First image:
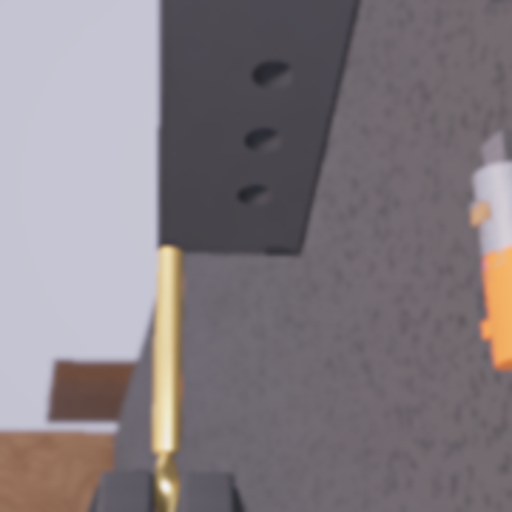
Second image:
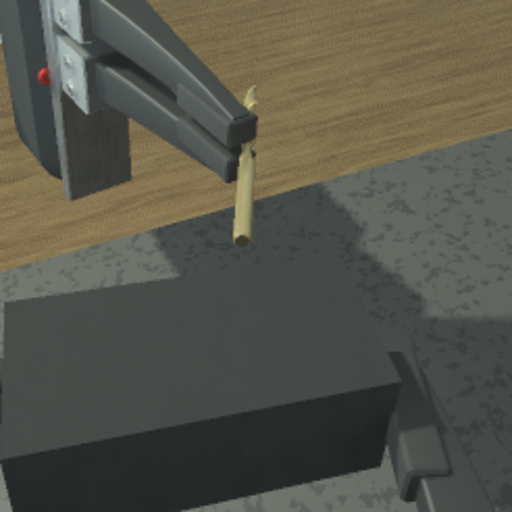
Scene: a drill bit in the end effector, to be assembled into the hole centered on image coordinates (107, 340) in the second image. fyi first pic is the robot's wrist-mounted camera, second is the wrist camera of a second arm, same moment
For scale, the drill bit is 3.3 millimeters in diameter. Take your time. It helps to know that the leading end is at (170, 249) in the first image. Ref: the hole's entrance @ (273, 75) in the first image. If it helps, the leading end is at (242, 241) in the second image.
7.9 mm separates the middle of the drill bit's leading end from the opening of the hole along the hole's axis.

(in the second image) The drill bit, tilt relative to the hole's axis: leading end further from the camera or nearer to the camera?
Nearer
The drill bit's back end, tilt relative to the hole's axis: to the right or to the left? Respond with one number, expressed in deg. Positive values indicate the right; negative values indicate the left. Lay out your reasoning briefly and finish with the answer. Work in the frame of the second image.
Leading end at (242, 241)
50 mm back along its center line: (251, 100)
If it were straight, that would be at (191, 99)
The difference has a component of 58.2 px to the right
At about 4.29 px/mm, that's 58.2 / 4.29 = 13.6 mm
Its back end leans asin(13.6 / 50) = 16° that way, so its leading end points to the left
So: 16
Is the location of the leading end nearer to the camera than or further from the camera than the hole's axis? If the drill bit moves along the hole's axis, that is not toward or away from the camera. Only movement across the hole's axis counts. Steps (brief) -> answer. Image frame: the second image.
The second image: leading end at (242, 241), hole at (107, 340)
The first image: leading end at (170, 249), hole at (273, 75)
Let g be the gap along the axis, d the offset away from the second image's camera, and s the offset to the right in the second image
s ≈ 26.0 mm
In the second image it looks 12.8 mm out along the axis: 0.75 g - 0.66 d + 0.09 s = 12.8
In the first image it looks -13.7 mm across the axis (right is positive): 0.96 d - 0.27 s = -13.7
Solving: g = 7.8 mm, d = -7.0 mm
So: Nearer
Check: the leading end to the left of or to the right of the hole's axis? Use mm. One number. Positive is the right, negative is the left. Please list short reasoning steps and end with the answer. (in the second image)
Leading end at (242, 241), hole at (107, 340)
Gap along the axis ≈ 7.9 mm
Pushed straight in, it lands at (253, 271)
Its miss has a component of 157.8 px to the right
Scale that way ≈ 6.07 px/mm
Offset = 157.8 / 6.07 = 26.0 mm
So: 26.0
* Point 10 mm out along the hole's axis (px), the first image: (276, 147)
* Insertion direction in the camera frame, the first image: [-0.01, -0.82, 0.57]
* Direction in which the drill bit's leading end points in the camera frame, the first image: [-0.01, -0.95, 0.32]
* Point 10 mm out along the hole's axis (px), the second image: (102, 297)
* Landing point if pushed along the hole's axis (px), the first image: (172, 197)
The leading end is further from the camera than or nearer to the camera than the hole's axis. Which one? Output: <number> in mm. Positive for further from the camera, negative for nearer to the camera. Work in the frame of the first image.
24.1
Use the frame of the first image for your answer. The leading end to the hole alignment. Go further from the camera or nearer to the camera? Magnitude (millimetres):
24.1 mm nearer
